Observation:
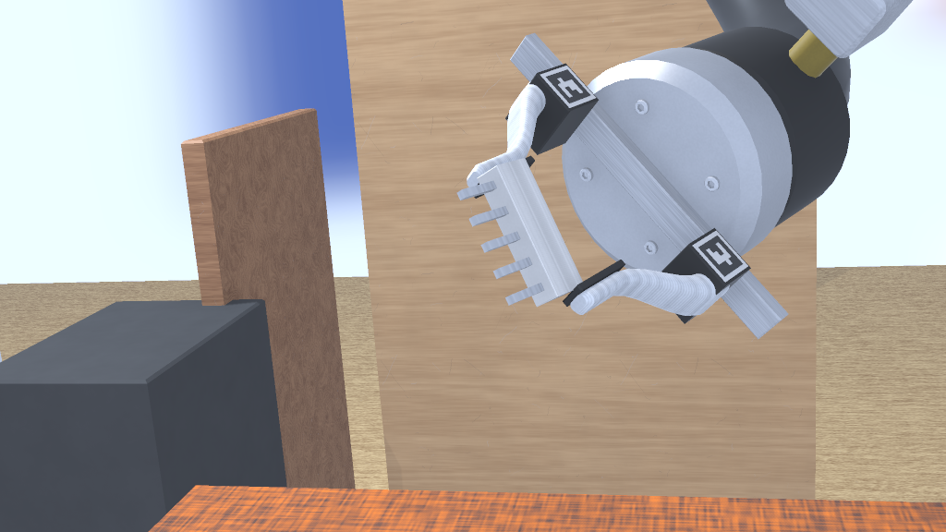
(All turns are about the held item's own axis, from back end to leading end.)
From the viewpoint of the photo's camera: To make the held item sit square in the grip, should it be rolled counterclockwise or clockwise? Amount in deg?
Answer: 16.5 degrees counterclockwise

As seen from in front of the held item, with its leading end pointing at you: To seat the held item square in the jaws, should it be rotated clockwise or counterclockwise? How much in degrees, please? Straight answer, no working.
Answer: 16.5 degrees counterclockwise
